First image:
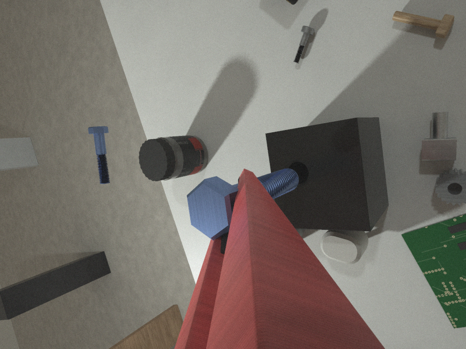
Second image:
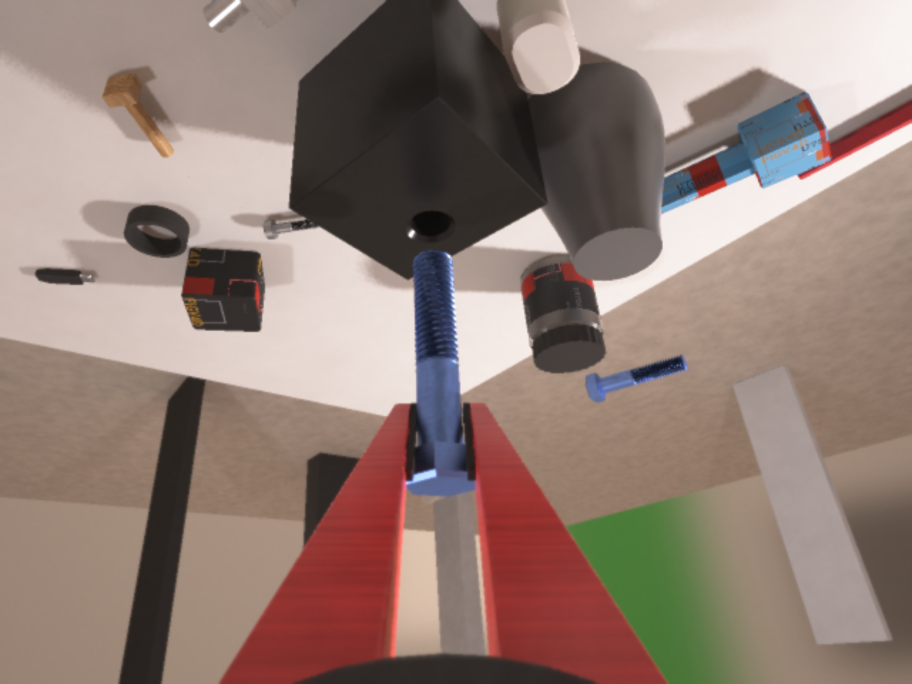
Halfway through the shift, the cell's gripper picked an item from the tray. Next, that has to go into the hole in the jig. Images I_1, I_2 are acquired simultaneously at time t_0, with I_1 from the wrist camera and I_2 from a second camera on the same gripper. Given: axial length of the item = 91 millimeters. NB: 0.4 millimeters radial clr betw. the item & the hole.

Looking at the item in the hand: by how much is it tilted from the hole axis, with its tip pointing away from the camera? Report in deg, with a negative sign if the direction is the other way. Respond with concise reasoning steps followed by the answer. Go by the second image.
Tip at [432, 261]
50 mm back along its center line: [437, 374]
If it were straight, that would be at [440, 374]
The difference has a component of 0.8 px toward the camera
At about 1.2 px/mm, that's 0.8 / 1.2 = 0.7 mm
Its back end leans asin(0.7 / 50) = 1° that way, so its tip points away from the camera
Answer: 1
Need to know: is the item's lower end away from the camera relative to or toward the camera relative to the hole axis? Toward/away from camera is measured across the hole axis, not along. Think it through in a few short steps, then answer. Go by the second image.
The second image: tip at [432, 261], hole at [430, 227]
The first image: tip at [288, 179], hole at [296, 173]
Let g be the gap along the axis, d the offset away from the second image's camera, and s the offset to the right in the second image
s ≈ -0.2 mm
In the second image it looks 13.2 mm out along the axis: 0.77 g + 0.64 d = 13.2
In the first image it looks 1.9 mm across the axis (down is positive): -0.79 d + 0.61 s = 1.9
Solving: g = 19.3 mm, d = -2.6 mm
Answer: toward
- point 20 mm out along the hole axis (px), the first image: [285, 177]
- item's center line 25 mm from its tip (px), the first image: [272, 185]
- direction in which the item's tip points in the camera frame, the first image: [0.55, -0.14, 0.82]
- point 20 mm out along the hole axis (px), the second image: [433, 266]
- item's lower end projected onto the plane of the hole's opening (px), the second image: [430, 223]
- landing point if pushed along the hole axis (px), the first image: [299, 174]
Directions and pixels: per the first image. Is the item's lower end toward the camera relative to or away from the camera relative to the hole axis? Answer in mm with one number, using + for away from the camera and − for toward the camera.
-1.7
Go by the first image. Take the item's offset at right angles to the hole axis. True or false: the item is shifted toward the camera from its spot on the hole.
True
